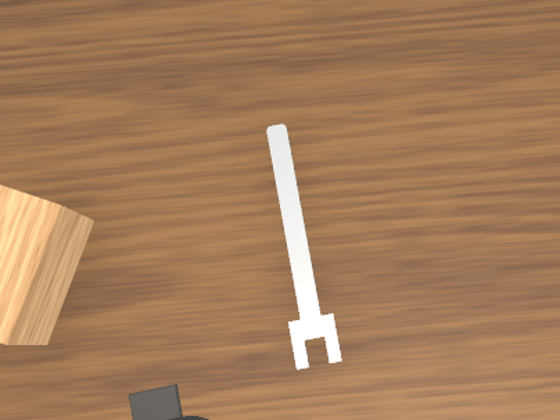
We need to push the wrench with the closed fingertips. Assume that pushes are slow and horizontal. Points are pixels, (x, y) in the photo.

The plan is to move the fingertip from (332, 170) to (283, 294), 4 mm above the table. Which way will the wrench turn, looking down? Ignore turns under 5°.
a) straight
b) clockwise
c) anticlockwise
a
